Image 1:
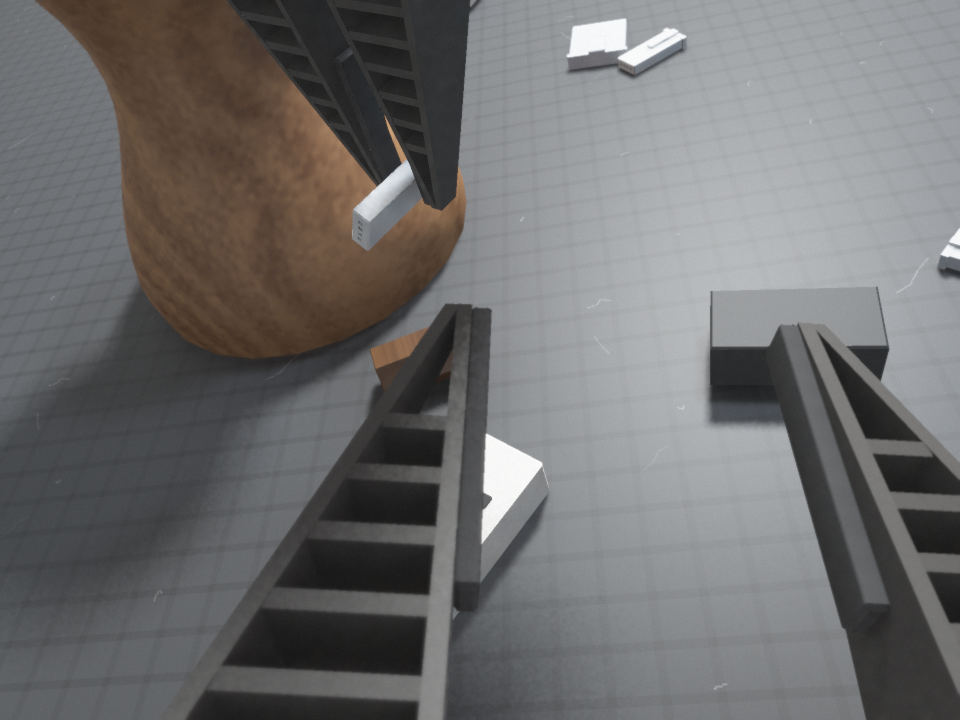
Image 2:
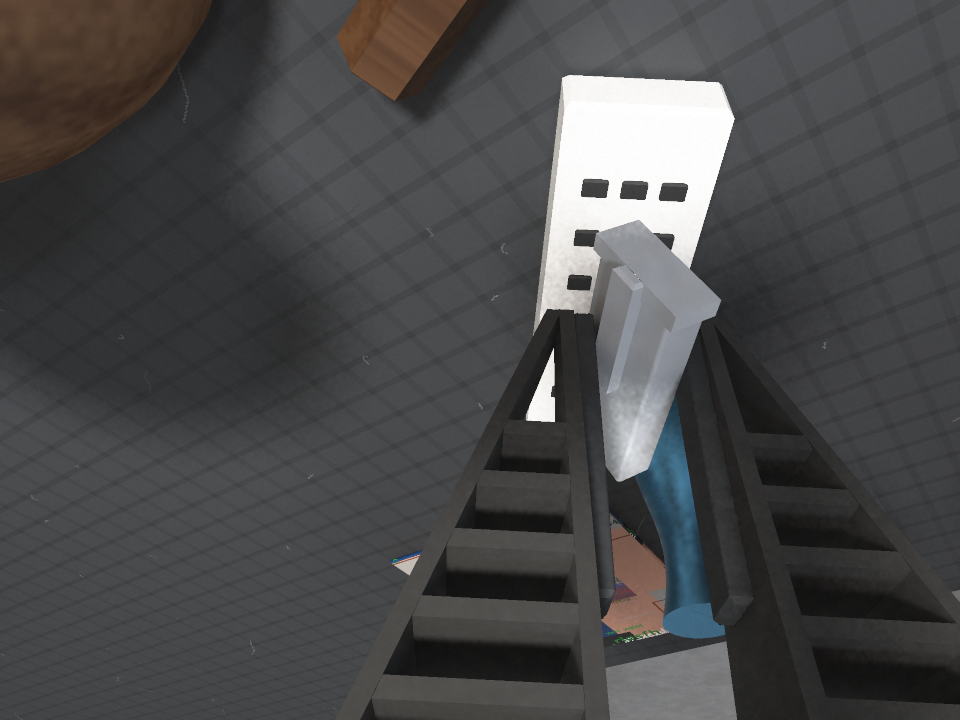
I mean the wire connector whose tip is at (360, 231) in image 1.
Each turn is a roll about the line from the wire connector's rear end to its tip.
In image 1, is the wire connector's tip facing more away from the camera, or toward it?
Toward
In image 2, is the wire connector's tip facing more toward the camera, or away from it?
Away
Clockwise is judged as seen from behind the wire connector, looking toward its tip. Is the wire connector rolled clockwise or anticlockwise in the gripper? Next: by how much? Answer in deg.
30 degrees anticlockwise
